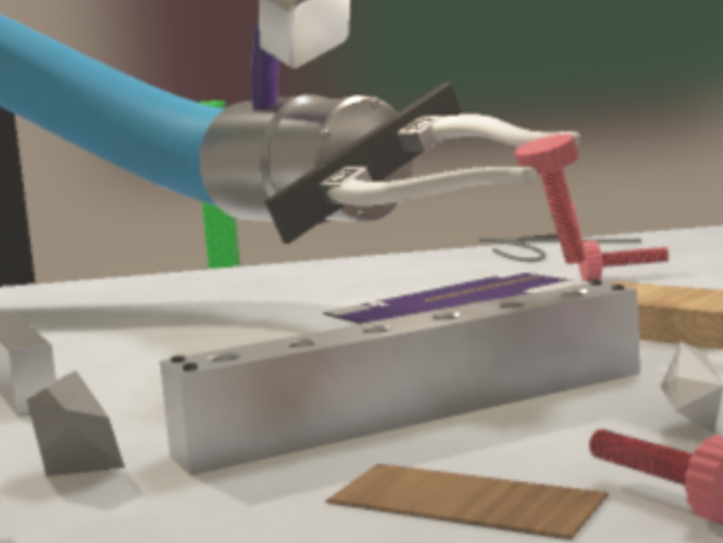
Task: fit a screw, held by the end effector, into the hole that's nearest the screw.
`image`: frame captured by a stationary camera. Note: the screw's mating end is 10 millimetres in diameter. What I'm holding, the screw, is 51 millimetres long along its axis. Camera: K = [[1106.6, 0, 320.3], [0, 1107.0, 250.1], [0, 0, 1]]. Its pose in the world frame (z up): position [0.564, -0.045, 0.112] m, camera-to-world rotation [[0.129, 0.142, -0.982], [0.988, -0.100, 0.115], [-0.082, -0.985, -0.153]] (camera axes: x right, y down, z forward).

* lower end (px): [576, 259]
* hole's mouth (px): [573, 292]
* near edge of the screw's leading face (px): [576, 263]
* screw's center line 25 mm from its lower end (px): [560, 204]
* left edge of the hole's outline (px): [560, 293]
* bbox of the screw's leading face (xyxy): [564, 255, 587, 264]
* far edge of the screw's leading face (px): [575, 256]
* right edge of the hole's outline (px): [587, 292]
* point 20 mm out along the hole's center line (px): [571, 245]
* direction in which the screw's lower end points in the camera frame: [0.32, 0.91, 0.26]
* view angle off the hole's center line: 78°
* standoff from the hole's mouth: 14 mm
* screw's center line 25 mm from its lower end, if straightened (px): [573, 200]
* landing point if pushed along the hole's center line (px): [577, 293]
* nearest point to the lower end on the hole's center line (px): [572, 259]

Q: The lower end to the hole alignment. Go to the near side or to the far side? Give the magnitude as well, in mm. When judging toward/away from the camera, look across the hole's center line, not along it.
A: Unclear from this view: somewhere between 14 mm to the near side and 5 mm to the far side. A closer look or another angle would help.

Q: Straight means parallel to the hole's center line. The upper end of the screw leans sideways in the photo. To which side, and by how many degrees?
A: Left, 12°

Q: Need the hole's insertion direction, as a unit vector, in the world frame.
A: [0.00, 0.00, -1.00]

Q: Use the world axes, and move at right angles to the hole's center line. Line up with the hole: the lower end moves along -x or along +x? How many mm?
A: Unclear from this view: somewhere between 5 mm -x and 5 mm +x. I'd look again from closer, or from another side.

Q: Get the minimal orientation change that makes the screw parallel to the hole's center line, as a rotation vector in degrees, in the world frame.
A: [-15, -5, 0]

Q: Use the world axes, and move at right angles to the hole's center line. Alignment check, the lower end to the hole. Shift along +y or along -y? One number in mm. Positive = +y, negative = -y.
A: -1

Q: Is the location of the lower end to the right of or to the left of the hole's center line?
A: right

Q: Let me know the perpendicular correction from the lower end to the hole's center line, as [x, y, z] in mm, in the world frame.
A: [-1.5, -1.2, 0.0]

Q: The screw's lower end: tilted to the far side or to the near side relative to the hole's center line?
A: far side

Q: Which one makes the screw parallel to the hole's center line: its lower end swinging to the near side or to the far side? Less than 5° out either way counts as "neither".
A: near side
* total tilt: 15°
